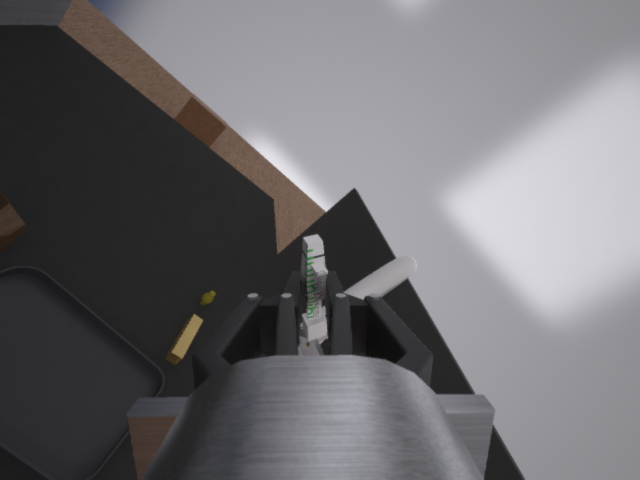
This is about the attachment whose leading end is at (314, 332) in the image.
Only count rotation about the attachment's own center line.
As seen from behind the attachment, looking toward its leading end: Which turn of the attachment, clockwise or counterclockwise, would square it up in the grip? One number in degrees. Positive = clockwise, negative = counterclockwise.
22
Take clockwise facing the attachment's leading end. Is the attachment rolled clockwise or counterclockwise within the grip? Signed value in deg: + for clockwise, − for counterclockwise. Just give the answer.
22
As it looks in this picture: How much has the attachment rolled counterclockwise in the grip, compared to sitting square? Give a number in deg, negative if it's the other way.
22
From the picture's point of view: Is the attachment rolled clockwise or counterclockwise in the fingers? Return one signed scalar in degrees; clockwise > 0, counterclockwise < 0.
-22
